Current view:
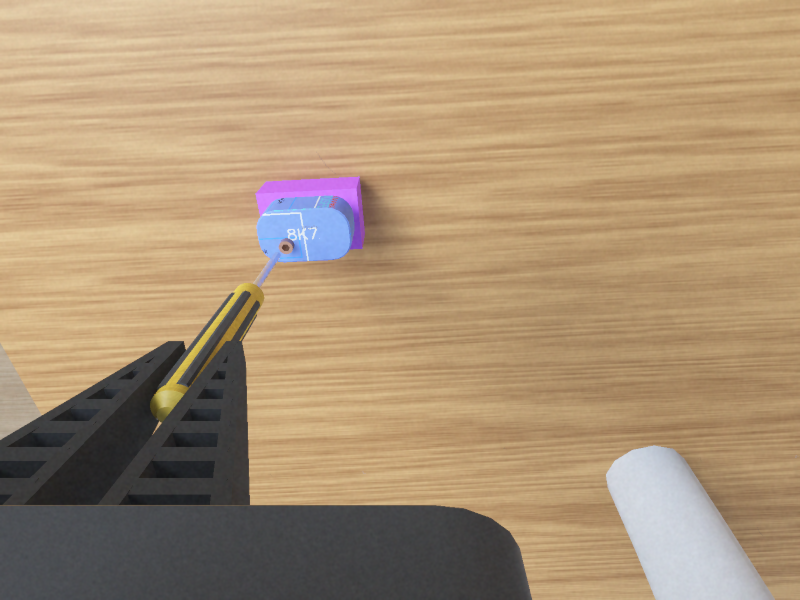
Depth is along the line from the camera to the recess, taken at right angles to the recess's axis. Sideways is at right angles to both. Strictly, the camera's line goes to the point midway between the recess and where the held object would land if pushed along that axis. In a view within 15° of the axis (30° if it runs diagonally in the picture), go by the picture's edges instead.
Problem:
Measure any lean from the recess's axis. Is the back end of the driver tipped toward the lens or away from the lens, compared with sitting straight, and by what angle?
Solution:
Toward the lens, 5°

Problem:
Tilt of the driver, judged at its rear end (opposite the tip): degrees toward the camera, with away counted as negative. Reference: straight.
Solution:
5°

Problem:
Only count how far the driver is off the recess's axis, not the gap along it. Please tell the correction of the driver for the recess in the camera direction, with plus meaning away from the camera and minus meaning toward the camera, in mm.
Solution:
+2 mm

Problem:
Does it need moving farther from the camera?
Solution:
Yes.

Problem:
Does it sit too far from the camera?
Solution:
No.

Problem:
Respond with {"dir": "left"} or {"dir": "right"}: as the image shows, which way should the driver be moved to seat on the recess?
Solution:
{"dir": "right"}

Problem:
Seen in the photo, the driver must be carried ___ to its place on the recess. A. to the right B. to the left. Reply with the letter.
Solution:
A
